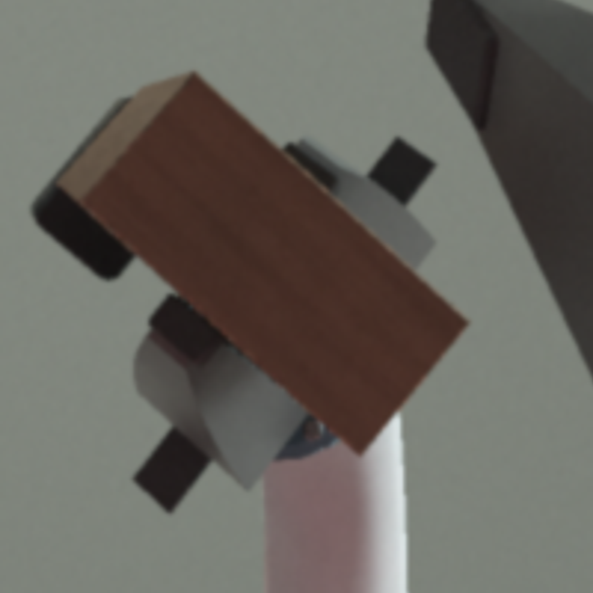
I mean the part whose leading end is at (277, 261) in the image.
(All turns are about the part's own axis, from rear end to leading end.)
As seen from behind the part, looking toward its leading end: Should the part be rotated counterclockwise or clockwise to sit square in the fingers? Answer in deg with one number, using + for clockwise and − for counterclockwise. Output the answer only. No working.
3
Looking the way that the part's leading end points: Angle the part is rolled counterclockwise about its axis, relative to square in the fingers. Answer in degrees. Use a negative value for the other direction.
3
